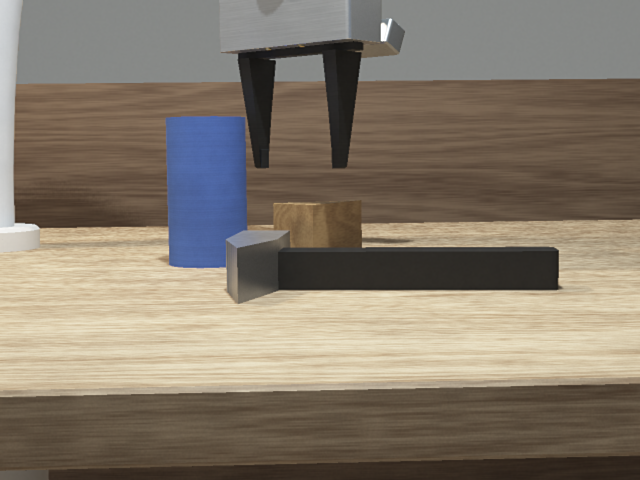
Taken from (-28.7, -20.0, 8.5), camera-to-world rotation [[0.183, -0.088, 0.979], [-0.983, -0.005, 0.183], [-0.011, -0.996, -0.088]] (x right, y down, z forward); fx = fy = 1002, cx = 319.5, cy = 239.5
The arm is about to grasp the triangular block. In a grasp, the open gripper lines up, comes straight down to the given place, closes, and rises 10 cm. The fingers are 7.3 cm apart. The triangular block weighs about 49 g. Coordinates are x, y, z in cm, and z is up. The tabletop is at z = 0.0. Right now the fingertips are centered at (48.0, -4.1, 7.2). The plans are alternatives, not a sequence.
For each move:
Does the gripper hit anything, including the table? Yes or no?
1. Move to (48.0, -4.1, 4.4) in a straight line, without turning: No
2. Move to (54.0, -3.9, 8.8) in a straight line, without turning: No
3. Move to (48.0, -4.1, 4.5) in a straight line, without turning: No
